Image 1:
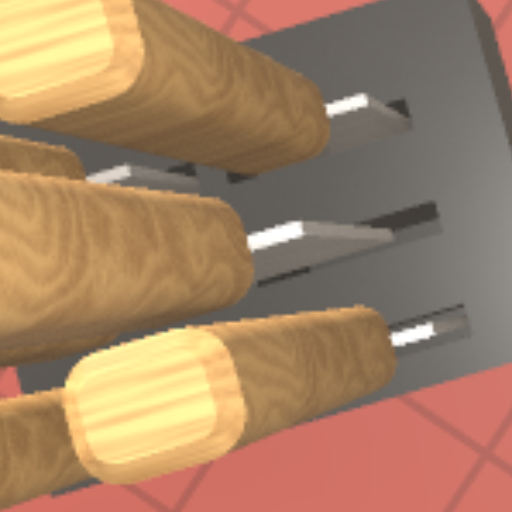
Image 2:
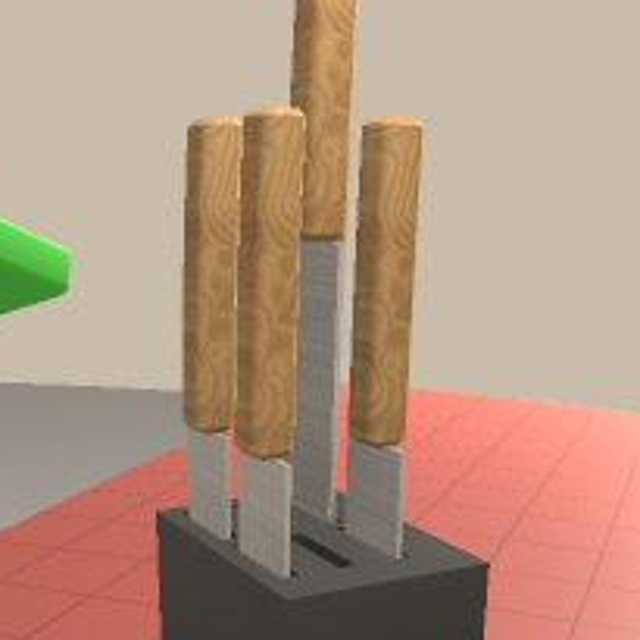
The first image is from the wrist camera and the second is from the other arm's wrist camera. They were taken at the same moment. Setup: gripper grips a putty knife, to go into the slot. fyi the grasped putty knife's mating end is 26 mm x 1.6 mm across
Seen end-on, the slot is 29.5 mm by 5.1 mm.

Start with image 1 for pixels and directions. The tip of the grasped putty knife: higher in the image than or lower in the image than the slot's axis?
lower

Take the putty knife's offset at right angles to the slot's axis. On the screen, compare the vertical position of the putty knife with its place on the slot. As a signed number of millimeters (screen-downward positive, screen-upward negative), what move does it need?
-3 mm

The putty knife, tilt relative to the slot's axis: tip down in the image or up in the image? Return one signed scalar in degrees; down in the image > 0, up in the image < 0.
-0.5

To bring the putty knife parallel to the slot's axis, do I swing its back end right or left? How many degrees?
left, 0.4 degrees

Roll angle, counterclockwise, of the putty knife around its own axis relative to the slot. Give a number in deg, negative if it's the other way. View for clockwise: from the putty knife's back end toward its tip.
0.0

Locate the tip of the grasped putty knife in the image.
[315, 260]

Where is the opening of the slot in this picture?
[346, 243]

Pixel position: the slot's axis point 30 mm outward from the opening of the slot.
[302, 240]

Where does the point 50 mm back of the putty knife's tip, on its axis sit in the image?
[225, 262]

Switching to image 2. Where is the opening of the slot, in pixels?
[319, 549]

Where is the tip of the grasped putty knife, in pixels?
[308, 504]

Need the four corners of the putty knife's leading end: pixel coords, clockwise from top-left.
[287, 494], [290, 494], [330, 515], [327, 515]

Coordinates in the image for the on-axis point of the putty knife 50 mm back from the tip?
[312, 309]

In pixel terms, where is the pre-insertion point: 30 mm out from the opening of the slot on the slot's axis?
[321, 436]

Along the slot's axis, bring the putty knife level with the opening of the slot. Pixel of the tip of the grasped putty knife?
[307, 547]

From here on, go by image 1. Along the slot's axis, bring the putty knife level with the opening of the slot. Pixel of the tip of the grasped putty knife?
[331, 261]
